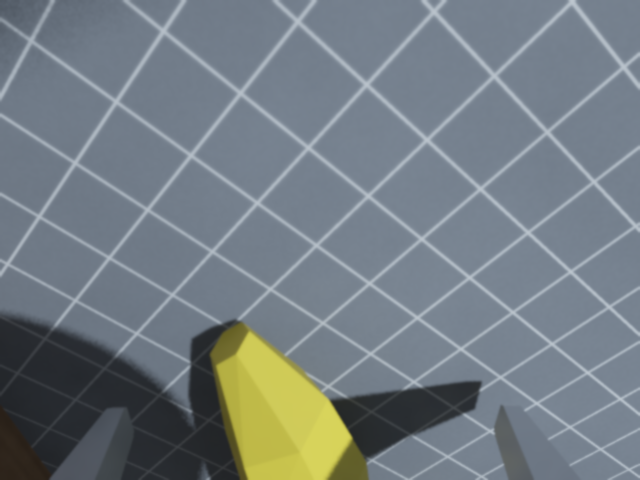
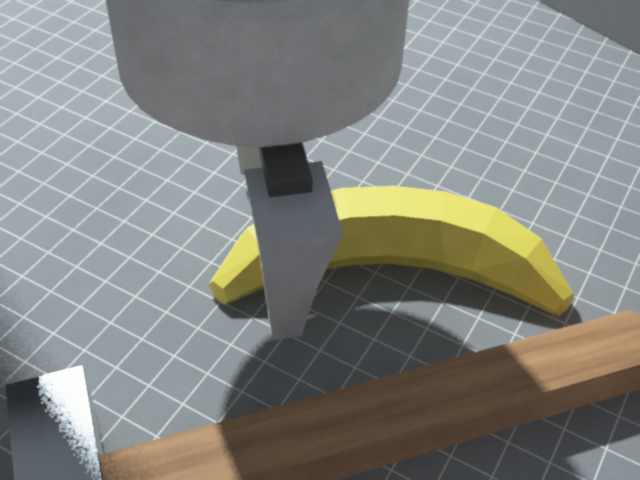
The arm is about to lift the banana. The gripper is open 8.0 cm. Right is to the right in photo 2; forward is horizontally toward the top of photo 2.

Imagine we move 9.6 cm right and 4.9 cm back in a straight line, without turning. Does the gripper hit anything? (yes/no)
yes
